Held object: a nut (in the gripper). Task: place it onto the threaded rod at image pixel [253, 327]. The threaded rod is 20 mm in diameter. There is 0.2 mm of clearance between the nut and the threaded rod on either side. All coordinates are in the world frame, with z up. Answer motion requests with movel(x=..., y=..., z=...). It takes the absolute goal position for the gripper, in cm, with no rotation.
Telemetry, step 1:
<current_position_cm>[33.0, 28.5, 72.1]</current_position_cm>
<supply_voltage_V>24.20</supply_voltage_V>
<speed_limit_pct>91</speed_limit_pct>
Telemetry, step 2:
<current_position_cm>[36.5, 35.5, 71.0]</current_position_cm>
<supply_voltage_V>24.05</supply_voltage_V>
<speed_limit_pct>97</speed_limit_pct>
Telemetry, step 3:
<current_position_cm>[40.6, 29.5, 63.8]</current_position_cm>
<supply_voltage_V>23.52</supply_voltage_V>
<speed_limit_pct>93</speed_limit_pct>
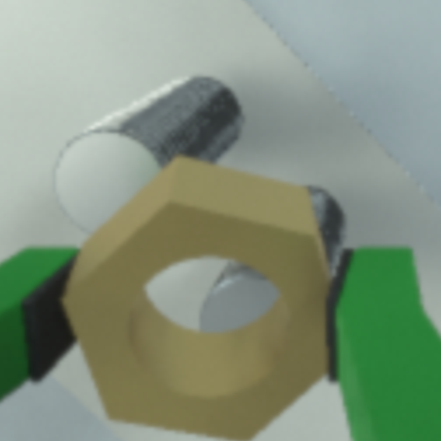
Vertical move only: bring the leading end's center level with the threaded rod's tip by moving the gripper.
movel(x=40.6, y=29.5, z=61.5)
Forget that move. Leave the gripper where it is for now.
movel(x=40.6, y=29.5, z=63.8)
